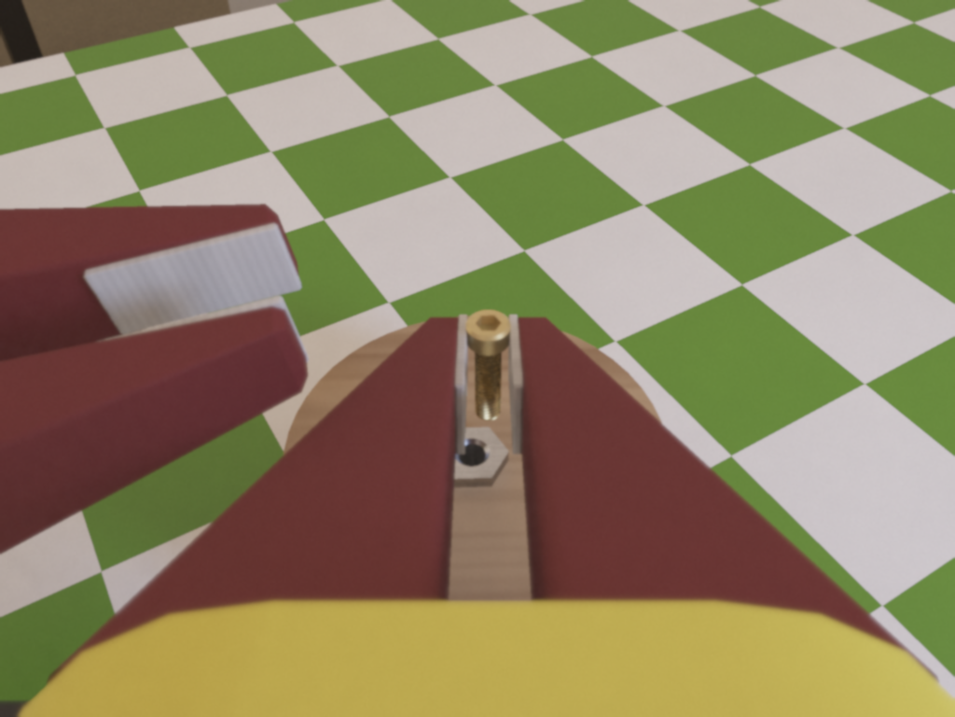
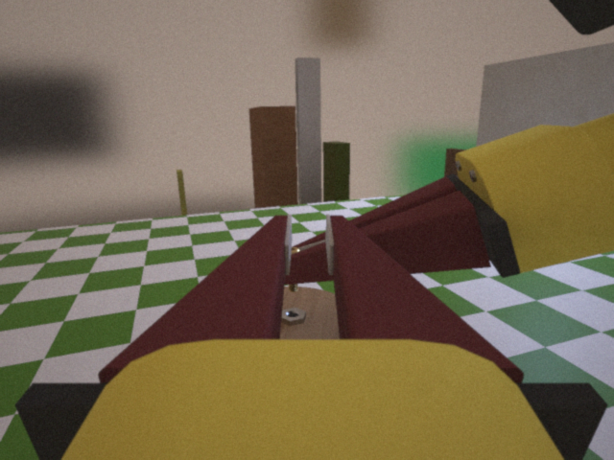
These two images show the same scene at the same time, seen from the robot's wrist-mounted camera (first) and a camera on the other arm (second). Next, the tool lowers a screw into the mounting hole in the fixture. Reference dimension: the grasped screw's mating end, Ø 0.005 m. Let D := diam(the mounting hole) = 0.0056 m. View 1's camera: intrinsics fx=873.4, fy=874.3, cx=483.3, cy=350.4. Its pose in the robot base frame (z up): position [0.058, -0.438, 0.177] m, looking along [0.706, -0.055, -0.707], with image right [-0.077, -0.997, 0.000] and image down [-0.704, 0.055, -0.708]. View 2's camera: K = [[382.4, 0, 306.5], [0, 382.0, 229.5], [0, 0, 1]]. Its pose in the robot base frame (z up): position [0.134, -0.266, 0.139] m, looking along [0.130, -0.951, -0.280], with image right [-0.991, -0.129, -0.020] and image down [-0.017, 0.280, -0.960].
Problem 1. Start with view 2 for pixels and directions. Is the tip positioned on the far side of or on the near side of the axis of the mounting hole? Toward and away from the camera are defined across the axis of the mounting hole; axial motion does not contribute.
Far side
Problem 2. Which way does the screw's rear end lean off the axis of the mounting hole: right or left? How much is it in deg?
0 degrees
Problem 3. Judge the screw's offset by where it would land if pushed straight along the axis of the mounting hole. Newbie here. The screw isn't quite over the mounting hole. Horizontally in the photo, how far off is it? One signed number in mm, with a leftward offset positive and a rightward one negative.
-0.6 mm
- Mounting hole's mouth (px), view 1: (471, 452)
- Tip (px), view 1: (487, 411)
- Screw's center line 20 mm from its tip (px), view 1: (488, 335)
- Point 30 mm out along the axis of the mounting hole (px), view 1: (470, 344)
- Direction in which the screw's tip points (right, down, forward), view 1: [0.00, 0.71, 0.71]
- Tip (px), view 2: (293, 290)
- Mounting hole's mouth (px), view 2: (292, 313)
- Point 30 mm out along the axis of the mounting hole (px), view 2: (291, 260)
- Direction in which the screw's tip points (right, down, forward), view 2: [0.02, 0.96, 0.28]
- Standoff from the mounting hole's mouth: 12.1 mm
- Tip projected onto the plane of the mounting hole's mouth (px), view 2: (293, 311)
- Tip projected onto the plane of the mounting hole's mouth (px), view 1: (487, 451)
